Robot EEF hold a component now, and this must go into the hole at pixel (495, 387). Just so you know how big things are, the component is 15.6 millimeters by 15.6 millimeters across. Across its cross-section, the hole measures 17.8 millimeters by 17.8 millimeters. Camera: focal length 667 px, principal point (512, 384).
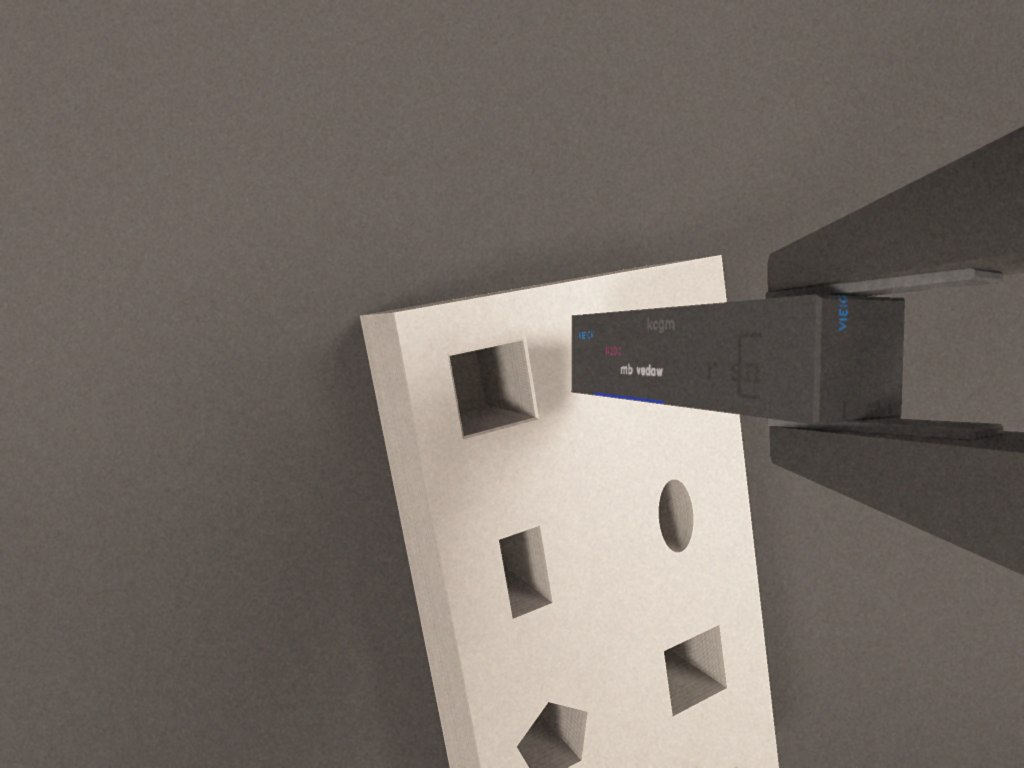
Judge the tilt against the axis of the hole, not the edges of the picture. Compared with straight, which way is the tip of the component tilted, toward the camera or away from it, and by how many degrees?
Away from the camera, 2°
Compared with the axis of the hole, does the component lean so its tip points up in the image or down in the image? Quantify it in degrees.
Down, 1°
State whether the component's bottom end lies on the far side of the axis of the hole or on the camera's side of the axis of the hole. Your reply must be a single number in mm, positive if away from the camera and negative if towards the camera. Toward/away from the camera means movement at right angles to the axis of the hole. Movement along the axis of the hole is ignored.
16.2
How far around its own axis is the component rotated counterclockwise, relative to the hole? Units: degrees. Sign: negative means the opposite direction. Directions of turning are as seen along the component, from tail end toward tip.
-11
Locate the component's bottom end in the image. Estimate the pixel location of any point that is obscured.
(603, 353)
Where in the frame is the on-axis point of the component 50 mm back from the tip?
(793, 357)
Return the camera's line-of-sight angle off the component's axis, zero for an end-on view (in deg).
32°
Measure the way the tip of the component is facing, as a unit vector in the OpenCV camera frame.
[-0.41, -0.05, 0.91]
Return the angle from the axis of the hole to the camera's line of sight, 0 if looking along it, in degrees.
25°
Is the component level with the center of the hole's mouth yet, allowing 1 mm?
No
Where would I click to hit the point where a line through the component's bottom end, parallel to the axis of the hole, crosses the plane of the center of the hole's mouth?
(563, 351)
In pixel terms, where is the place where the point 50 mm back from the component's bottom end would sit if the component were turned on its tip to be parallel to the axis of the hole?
(800, 364)
